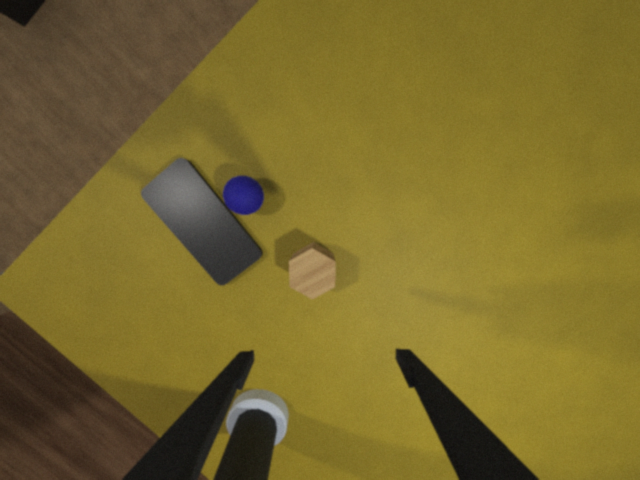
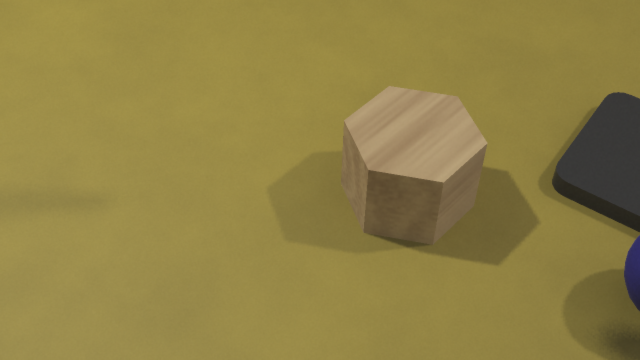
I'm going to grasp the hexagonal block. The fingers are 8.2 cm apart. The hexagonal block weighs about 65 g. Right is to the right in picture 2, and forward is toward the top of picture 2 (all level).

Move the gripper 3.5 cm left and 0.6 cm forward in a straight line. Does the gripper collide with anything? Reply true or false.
false
